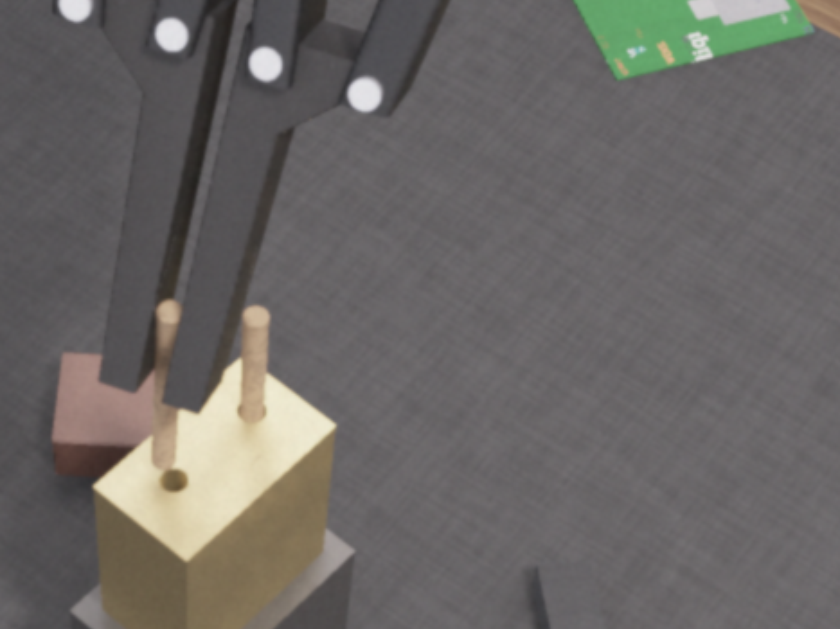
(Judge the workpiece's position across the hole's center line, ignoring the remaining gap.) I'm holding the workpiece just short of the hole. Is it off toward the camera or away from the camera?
It's off away from the camera.
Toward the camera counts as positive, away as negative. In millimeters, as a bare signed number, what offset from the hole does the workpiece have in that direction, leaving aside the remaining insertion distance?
-1.7
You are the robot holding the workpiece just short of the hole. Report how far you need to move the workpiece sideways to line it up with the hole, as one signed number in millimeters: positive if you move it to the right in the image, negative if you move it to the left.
+1.8 mm
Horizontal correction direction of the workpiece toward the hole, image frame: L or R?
R
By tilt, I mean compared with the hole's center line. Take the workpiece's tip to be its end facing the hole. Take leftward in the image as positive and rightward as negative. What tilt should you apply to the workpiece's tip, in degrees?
-2°
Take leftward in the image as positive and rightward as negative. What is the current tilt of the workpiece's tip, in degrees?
2°
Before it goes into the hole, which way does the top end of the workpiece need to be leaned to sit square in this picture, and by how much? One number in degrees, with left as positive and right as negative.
2°
